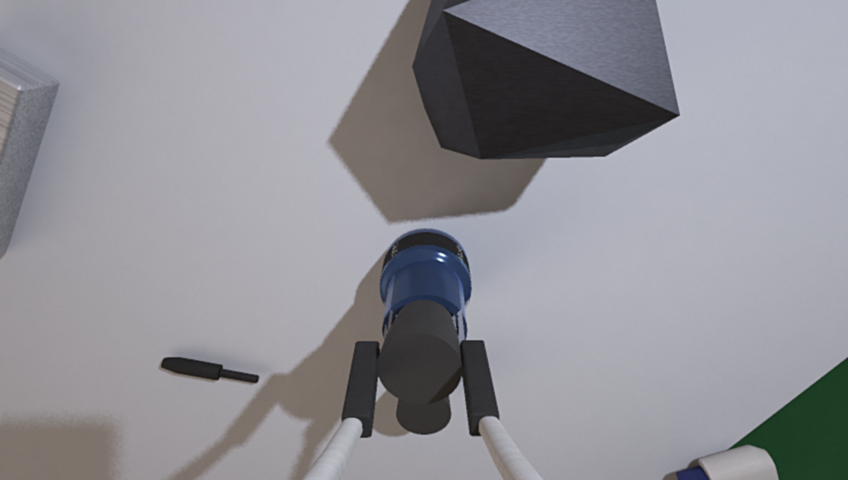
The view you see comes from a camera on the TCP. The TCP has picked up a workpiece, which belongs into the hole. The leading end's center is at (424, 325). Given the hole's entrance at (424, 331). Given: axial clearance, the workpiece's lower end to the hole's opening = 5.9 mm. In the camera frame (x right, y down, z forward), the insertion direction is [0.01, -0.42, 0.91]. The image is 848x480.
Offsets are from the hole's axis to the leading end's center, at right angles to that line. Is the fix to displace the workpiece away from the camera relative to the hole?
Yes

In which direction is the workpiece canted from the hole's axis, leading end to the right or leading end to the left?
Right
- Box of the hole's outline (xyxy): [390, 302, 458, 358]
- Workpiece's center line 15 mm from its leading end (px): (421, 352)
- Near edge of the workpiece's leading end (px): (425, 299)
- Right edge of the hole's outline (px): (458, 331)
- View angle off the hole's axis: 35°
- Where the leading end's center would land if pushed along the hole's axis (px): (424, 315)
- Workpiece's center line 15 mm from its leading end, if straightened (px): (424, 355)
